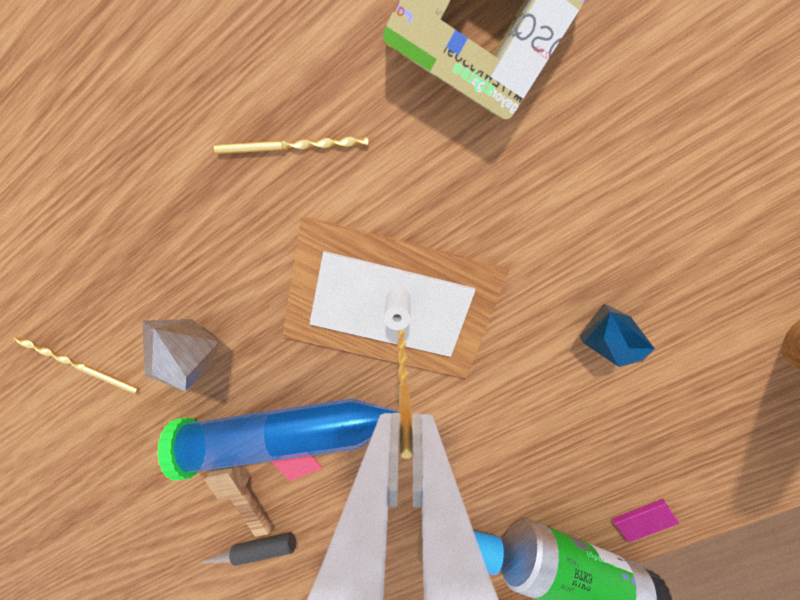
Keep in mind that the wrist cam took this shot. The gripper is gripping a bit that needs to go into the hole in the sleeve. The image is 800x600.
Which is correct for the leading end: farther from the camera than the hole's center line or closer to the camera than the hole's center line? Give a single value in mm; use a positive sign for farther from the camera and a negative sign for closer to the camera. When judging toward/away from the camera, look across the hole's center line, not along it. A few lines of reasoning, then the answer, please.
Leading end at (401, 331), hole at (397, 318)
Gap along the axis ≈ 10.2 mm
Pushed straight in, it lands at (402, 319)
Its miss has a component of 0.3 px farther from the camera
Scale that way ≈ 2.1 px/mm
Offset = 0.3 / 2.1 = 0.1 mm
So: 0.1

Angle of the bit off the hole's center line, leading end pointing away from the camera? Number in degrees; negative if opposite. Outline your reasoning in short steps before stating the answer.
Leading end at (401, 331)
50 mm back along its center line: (405, 423)
If it were straight, that would be at (398, 418)
The difference has a component of 5.1 px farther from the camera
At about 2.59 px/mm, that's 5.1 / 2.59 = 2.0 mm
Its tail end leans asin(2.0 / 50) = 2° that way, so its leading end points closer to the camera
So: -2

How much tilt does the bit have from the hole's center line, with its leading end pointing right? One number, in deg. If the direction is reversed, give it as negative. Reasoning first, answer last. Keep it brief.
Leading end at (401, 331)
50 mm back along its center line: (405, 423)
If it were straight, that would be at (398, 418)
The difference has a component of 7.8 px right
At about 3.37 px/mm, that's 7.8 / 3.37 = 2.3 mm
Its tail end leans asin(2.3 / 50) = 3° that way, so its leading end points left
So: -3
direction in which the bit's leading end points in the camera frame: [-0.02, -0.49, 0.87]
